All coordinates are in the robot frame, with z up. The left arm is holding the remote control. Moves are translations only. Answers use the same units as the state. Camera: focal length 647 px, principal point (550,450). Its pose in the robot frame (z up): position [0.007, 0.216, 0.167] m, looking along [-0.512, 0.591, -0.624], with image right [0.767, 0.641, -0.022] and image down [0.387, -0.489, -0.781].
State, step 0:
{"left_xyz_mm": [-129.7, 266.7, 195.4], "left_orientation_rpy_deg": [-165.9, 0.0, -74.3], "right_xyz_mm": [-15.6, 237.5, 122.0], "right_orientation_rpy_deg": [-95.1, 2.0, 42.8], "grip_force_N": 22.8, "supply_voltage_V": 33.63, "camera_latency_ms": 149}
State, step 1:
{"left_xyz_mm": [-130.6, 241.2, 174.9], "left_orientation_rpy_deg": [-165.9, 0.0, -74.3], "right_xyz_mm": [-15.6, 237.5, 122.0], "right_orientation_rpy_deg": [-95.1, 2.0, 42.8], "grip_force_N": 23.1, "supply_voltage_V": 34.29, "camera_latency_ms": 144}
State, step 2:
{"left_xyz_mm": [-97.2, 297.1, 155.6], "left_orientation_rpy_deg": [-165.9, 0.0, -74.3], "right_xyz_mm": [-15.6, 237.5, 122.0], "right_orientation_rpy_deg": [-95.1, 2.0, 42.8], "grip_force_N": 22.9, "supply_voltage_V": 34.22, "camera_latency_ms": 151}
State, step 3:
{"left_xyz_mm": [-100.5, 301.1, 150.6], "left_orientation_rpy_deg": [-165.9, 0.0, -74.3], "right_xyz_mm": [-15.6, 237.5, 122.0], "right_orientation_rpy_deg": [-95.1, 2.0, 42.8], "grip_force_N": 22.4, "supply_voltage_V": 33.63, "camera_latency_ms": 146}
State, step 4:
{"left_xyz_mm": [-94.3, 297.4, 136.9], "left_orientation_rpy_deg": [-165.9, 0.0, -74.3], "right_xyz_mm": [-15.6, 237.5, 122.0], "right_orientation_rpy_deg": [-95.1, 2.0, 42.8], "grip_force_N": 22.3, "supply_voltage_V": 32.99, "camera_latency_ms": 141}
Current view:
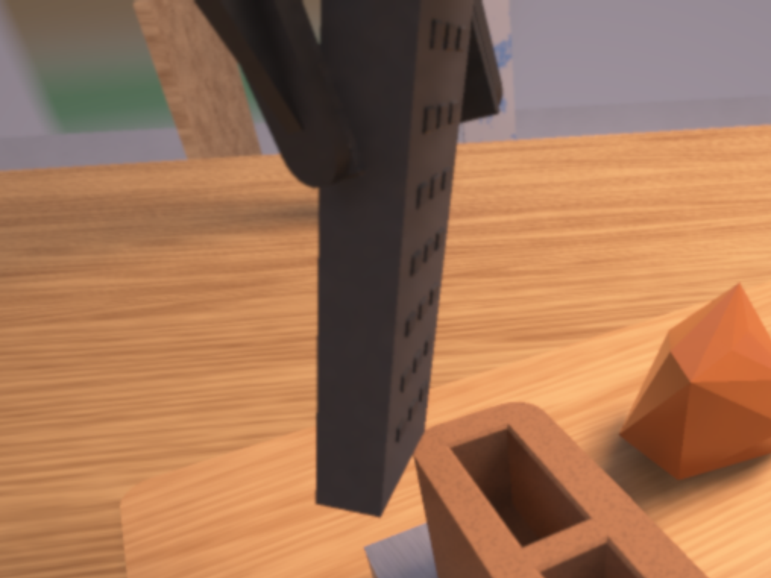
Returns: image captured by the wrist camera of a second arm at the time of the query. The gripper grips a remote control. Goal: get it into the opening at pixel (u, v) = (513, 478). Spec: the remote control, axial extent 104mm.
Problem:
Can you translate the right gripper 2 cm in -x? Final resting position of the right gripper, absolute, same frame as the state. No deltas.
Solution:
[-35.6, 237.5, 122.0]

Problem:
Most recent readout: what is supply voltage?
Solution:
32.99 V

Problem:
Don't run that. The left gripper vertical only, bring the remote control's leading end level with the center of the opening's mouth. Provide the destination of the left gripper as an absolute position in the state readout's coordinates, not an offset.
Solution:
[-94.3, 297.4, 132.8]
